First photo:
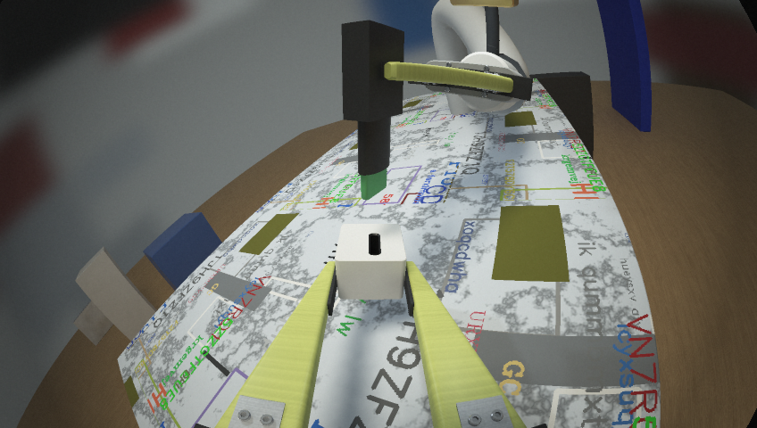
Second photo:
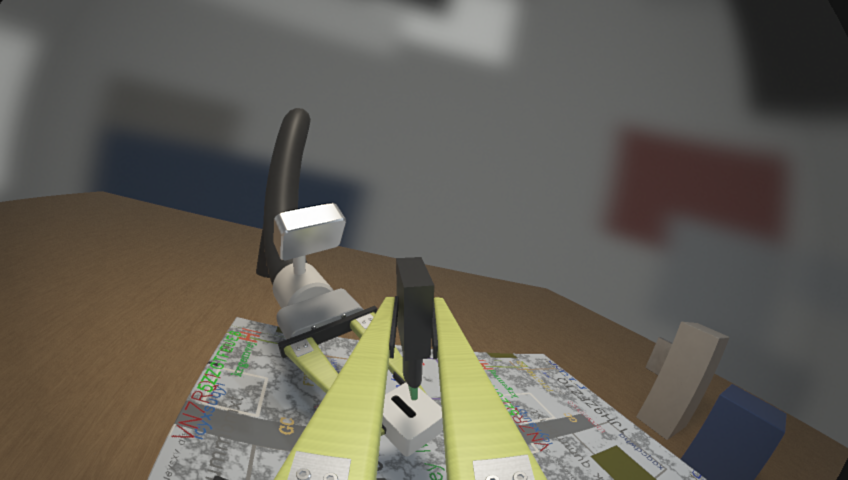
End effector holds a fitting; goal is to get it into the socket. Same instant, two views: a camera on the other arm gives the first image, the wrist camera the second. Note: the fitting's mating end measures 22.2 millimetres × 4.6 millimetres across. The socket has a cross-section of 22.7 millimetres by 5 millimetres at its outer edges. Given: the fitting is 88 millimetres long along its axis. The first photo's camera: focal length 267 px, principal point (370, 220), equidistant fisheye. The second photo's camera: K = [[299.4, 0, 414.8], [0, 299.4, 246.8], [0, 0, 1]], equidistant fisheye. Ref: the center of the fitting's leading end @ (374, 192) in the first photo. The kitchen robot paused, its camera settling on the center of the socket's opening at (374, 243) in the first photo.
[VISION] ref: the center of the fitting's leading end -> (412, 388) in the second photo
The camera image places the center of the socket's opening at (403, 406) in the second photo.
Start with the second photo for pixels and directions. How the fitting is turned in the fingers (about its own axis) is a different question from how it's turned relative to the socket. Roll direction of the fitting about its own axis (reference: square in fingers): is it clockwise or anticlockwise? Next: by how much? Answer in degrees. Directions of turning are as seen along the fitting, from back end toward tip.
anticlockwise, 10°

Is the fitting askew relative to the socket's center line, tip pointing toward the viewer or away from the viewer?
toward

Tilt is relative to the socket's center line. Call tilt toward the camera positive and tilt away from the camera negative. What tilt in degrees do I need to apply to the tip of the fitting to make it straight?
-3°

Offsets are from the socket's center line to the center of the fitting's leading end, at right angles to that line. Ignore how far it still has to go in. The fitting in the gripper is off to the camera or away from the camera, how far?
To the camera, 4.7 mm.

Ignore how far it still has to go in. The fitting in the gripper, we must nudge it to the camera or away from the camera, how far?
Away from the camera, 4.7 mm.

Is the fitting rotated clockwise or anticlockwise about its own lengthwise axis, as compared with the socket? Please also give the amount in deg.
clockwise, 32°

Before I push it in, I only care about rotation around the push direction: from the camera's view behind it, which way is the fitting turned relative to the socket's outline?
Clockwise

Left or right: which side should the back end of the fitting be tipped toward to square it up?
Right

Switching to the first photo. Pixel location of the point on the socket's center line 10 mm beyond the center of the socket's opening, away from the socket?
(374, 228)

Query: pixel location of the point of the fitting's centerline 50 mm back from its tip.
(375, 102)

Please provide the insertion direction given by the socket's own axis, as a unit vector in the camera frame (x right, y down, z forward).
[0.00, 0.89, 0.45]

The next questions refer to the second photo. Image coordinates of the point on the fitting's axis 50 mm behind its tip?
(412, 330)

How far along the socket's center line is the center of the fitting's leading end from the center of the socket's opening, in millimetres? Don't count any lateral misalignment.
29.1 mm

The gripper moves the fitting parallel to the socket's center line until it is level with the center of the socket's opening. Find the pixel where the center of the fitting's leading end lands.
(409, 412)

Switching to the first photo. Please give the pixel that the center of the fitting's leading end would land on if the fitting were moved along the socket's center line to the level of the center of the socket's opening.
(374, 237)
